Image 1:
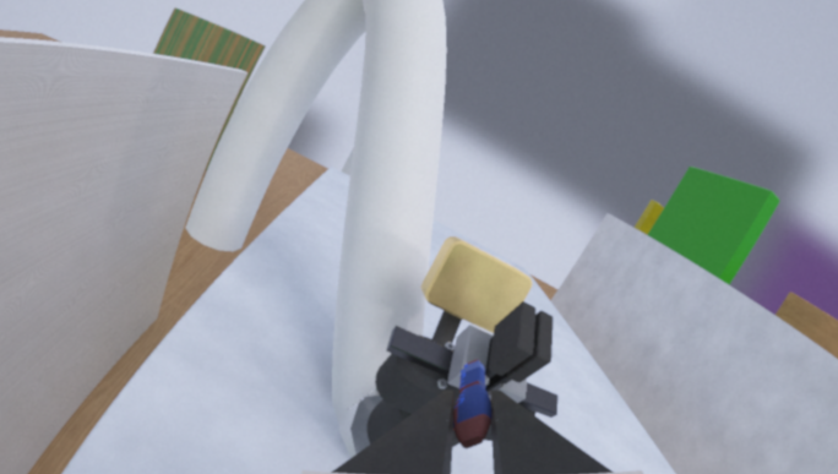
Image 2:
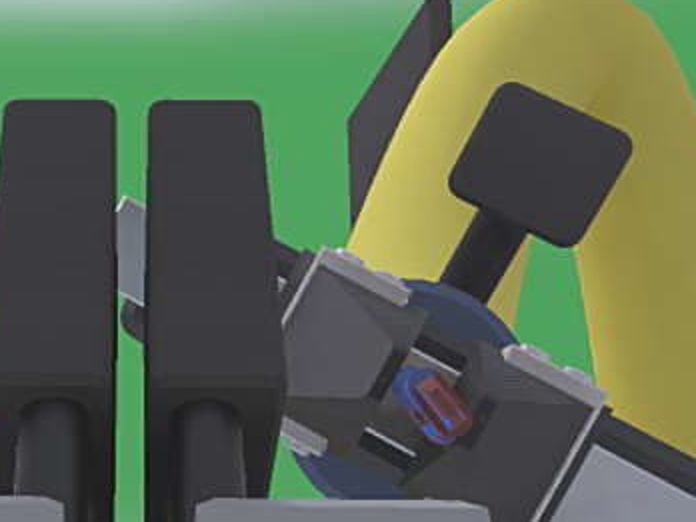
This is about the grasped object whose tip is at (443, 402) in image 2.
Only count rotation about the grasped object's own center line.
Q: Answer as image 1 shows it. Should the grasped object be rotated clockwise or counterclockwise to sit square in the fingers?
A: Clockwise
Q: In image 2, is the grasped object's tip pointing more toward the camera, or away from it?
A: Toward
